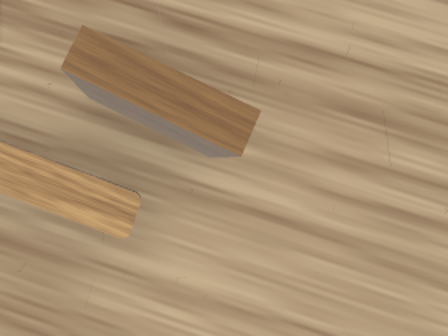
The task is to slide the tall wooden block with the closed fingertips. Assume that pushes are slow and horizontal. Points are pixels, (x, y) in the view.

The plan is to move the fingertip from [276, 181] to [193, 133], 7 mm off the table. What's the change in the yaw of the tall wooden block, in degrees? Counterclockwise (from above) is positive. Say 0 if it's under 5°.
0

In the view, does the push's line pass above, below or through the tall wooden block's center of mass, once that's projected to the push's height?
Through it
